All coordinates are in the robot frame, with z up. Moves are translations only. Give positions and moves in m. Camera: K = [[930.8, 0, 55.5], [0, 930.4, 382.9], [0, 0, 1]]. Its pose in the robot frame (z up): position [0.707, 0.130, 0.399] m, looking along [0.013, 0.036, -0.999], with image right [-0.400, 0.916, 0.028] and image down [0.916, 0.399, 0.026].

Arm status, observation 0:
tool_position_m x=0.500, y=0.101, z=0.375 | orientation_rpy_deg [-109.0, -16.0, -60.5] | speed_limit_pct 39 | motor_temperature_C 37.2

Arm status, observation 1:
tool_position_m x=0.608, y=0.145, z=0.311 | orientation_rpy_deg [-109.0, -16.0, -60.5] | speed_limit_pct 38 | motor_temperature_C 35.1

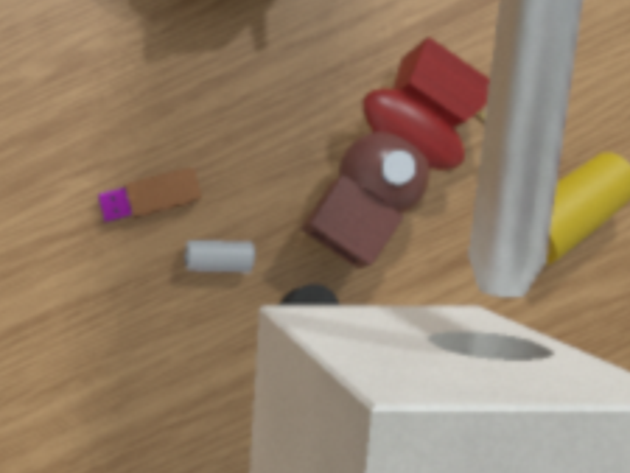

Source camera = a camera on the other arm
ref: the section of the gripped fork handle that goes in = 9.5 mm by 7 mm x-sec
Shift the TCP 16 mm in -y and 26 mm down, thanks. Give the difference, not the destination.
x=0.000, y=-0.016, z=-0.026
